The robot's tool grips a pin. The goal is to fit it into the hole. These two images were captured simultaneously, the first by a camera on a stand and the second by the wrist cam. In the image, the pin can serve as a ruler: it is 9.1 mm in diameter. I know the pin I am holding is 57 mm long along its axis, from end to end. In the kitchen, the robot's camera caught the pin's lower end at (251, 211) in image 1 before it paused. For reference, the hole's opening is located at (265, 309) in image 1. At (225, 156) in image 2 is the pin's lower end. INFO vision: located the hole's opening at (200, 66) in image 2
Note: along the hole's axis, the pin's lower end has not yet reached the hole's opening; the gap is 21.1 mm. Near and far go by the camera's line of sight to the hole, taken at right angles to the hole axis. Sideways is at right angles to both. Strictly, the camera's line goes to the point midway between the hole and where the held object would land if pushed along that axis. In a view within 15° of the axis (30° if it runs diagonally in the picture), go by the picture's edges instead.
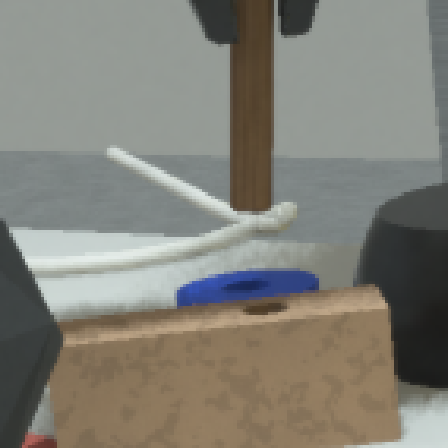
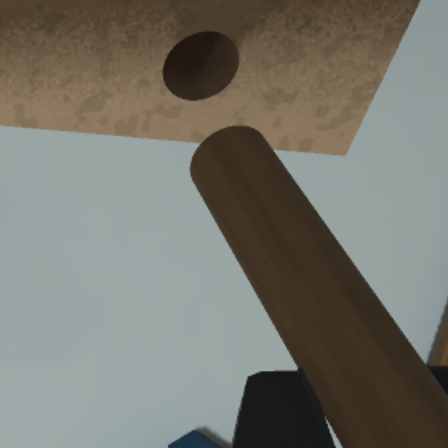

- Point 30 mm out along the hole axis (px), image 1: (251, 168)
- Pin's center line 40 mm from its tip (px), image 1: (251, 17)
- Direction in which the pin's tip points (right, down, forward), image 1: [0.00, 0.99, 0.13]
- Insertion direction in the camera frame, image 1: [0.10, 0.97, 0.21]
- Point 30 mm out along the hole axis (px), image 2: (249, 202)
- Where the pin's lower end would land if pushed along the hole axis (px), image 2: (194, 66)
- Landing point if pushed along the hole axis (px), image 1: (261, 309)
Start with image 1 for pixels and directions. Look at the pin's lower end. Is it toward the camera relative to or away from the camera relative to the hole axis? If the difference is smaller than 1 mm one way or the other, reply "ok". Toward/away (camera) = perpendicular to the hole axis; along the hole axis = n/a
ok
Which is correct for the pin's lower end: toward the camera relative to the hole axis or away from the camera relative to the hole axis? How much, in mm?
Toward, 0.1 mm
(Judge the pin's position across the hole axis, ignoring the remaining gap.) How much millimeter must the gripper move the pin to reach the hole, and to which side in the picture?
0.9 mm to the right
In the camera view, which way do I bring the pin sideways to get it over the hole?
To the right
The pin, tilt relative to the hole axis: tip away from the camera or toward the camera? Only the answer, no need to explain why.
Toward
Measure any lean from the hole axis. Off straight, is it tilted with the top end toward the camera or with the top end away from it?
Top away
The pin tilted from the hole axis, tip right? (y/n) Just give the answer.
No
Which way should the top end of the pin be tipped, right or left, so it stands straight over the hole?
It should be tipped left.
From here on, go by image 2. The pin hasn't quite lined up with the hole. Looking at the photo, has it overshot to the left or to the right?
It has overshot to the left.
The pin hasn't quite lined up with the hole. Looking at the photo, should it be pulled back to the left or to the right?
It should be pulled back to the right.
